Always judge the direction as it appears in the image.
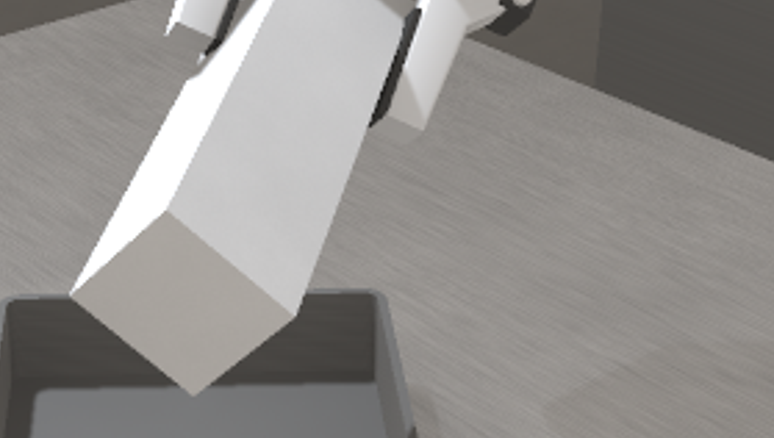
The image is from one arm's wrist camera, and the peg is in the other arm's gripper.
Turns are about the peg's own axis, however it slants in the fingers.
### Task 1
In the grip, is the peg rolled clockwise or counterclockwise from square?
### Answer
Clockwise

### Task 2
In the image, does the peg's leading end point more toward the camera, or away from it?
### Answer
Toward
